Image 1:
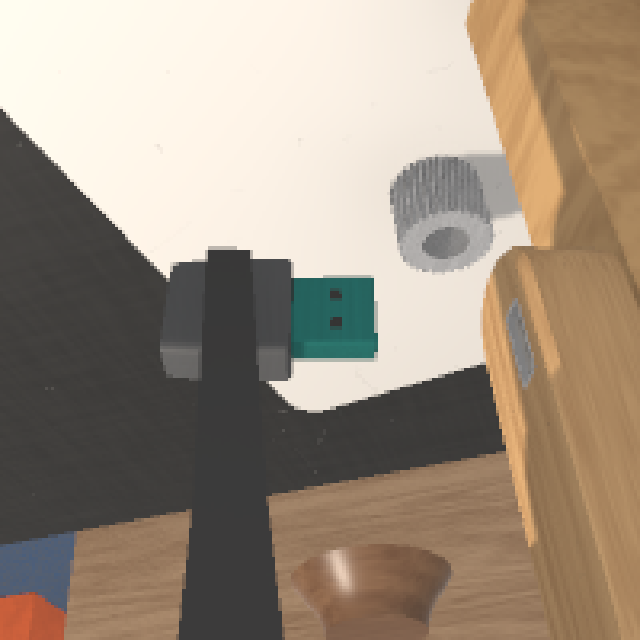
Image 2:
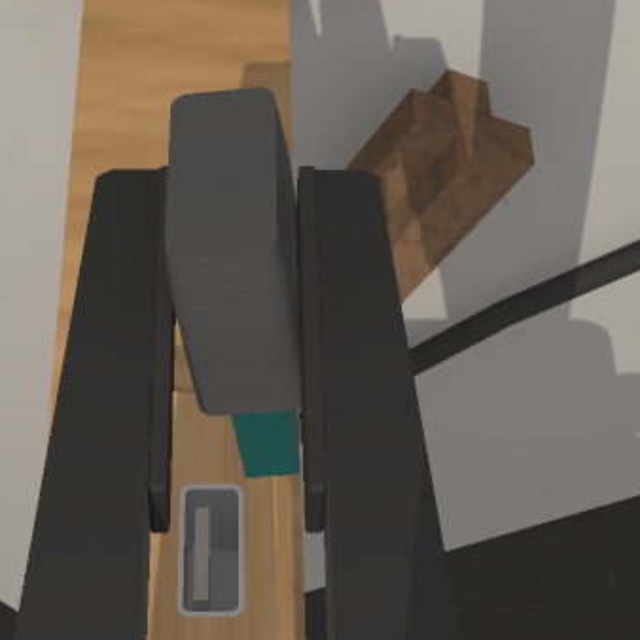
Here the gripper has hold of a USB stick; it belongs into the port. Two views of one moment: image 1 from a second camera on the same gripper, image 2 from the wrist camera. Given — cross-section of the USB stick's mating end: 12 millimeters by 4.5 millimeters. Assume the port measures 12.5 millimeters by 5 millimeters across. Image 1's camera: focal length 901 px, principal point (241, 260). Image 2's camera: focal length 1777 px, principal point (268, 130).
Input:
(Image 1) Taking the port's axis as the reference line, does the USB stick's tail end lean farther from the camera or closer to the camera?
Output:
Farther
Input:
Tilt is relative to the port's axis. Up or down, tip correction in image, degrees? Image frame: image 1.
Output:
Down 2°
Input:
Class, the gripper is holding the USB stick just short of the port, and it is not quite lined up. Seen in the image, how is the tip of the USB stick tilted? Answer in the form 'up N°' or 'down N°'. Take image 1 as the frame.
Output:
up 2°
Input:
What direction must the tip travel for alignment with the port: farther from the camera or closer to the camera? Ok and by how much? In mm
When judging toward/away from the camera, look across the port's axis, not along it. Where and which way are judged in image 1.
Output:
Farther, 4.3 mm
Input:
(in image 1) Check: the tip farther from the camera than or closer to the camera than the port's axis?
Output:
Closer
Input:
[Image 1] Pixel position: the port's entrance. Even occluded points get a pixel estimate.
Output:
(520, 342)
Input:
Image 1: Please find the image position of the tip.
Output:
(375, 317)
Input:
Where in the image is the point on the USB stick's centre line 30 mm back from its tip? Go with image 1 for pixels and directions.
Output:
(170, 318)
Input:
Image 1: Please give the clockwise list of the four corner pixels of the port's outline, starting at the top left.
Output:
(516, 299), (534, 367), (524, 386), (507, 319)
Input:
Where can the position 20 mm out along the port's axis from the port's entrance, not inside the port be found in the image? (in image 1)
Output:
(388, 339)
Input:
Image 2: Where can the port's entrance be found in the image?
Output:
(211, 548)
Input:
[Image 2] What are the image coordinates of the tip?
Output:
(272, 417)
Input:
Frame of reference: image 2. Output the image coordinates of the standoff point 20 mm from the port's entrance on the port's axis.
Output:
(208, 434)
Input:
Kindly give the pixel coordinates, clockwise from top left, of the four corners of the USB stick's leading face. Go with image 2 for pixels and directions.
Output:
(245, 362), (297, 358), (300, 475), (245, 480)
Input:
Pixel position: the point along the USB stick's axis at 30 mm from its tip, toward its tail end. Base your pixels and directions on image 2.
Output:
(221, 169)
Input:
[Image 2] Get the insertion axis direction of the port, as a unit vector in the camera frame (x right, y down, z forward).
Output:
[-0.01, 0.66, 0.75]
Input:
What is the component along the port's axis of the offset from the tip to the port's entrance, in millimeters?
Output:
22.9 mm
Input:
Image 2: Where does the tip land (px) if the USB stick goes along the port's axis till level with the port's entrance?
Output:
(268, 549)
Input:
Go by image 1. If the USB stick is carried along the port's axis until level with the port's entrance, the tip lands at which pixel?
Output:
(530, 321)
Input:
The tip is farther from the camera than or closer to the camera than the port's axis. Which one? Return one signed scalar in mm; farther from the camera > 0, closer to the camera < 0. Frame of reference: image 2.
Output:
-0.1
